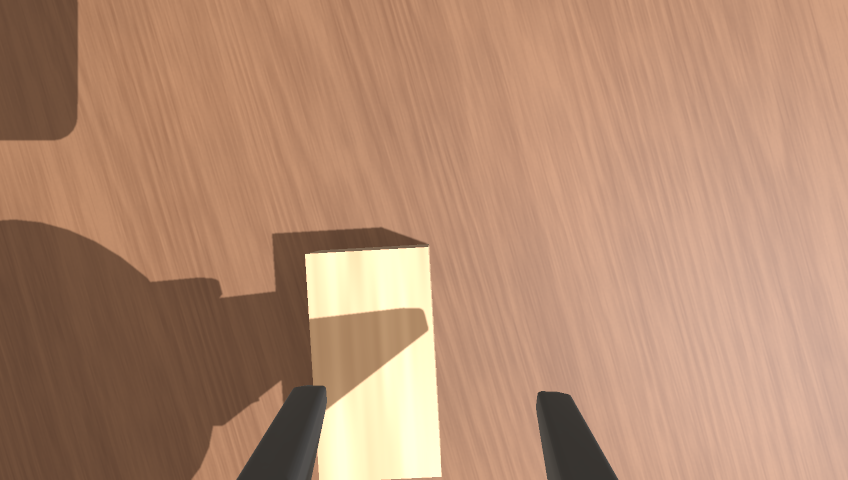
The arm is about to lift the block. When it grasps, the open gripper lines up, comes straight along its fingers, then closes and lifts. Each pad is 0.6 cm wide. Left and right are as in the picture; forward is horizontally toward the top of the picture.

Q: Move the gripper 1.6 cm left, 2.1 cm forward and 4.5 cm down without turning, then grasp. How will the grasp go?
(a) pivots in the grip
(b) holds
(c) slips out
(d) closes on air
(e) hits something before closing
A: b
